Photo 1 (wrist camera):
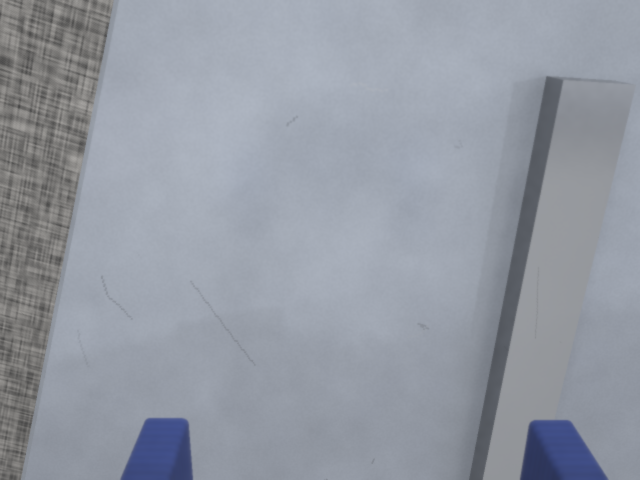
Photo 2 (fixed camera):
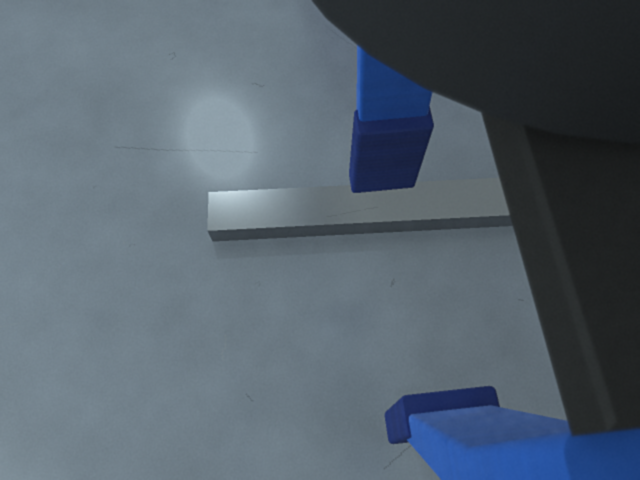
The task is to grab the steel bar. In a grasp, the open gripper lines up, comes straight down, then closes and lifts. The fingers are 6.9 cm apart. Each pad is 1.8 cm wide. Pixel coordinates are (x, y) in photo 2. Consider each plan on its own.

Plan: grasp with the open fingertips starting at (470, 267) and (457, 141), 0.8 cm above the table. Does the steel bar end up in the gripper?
Yes.

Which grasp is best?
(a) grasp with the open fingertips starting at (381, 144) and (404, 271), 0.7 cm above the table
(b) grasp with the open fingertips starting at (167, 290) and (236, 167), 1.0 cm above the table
(a)

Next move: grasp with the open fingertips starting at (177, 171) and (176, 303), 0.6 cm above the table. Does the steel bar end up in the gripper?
No.

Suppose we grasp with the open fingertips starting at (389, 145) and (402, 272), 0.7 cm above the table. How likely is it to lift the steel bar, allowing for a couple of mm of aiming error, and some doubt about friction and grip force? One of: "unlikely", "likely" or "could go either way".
likely

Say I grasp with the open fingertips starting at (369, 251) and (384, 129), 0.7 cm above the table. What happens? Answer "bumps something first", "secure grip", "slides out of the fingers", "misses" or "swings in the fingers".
secure grip

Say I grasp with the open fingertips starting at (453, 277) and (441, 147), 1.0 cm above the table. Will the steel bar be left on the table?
No

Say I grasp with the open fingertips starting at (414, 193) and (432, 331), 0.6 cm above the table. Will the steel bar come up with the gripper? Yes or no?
No

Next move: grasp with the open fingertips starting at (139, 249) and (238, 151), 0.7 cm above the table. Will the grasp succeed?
No

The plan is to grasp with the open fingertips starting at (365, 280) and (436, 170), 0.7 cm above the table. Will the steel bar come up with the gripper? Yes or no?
Yes
